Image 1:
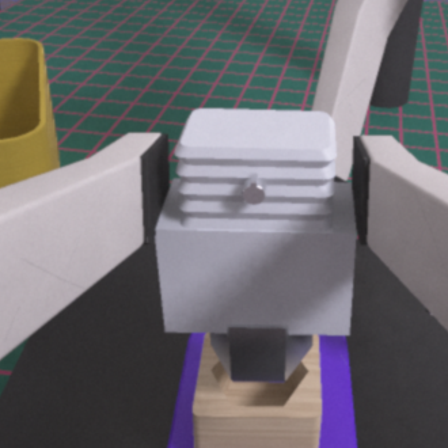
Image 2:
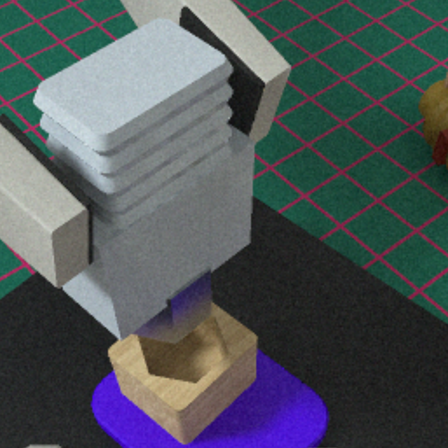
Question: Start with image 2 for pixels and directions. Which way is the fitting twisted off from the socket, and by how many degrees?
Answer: Clockwise, 2°
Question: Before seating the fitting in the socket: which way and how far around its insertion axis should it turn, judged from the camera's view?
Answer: counterclockwise 2°
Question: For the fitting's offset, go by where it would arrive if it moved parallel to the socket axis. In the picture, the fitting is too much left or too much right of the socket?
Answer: Too much left
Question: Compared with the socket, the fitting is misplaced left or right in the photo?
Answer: Left
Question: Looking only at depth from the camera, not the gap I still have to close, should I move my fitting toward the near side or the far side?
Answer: Toward the near side.
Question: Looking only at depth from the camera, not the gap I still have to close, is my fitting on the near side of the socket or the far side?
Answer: It's on the far side.
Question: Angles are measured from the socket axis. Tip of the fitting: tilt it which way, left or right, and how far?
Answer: 2° to the right
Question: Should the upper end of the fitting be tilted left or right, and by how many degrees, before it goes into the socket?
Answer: Left, 2 degrees
